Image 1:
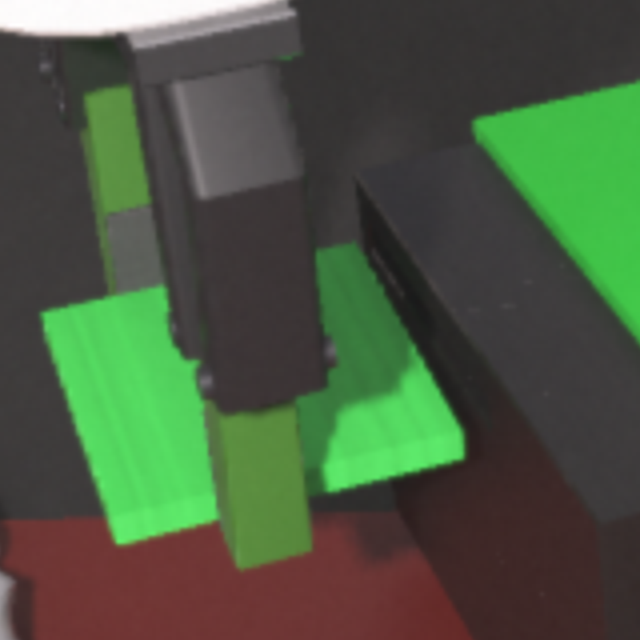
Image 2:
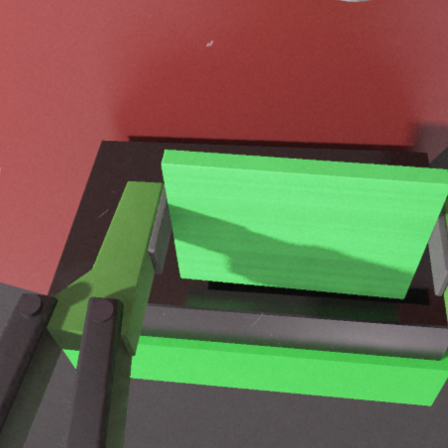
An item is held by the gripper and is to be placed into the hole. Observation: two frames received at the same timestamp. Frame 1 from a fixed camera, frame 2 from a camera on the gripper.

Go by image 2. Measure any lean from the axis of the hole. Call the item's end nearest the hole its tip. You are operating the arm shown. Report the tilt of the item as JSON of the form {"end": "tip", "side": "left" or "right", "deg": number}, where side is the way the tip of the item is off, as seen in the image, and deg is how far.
{"end": "tip", "side": "left", "deg": 2}
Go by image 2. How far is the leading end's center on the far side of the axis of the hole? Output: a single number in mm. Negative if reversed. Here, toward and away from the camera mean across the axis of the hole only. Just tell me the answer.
-1
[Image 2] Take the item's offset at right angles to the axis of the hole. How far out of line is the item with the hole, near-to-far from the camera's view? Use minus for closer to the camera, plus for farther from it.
-1 mm
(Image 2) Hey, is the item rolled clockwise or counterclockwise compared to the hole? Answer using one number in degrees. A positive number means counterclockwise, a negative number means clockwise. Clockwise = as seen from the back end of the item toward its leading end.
-1
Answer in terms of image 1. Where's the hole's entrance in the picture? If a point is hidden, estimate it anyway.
(426, 320)
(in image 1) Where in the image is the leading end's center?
(407, 343)
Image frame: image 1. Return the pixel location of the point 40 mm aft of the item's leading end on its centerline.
(134, 408)
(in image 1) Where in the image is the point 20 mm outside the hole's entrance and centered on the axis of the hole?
(295, 353)
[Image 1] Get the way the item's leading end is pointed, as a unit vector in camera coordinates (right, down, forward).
[0.93, -0.19, 0.32]
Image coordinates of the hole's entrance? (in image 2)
(316, 288)
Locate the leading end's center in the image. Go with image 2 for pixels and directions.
(290, 281)
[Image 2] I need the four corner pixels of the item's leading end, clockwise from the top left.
(183, 264), (402, 284), (403, 299), (180, 278)
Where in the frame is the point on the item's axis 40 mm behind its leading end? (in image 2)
(299, 190)
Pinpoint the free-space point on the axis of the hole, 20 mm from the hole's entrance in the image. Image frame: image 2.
(320, 249)
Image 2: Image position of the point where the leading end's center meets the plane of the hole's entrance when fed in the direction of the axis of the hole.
(289, 290)
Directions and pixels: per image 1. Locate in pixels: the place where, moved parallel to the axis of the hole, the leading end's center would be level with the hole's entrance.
(440, 335)
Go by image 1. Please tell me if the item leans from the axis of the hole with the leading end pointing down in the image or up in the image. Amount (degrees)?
Down, 1 deg
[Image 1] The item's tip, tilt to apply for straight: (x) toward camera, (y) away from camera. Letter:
y
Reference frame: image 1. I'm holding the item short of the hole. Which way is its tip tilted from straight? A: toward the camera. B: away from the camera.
A
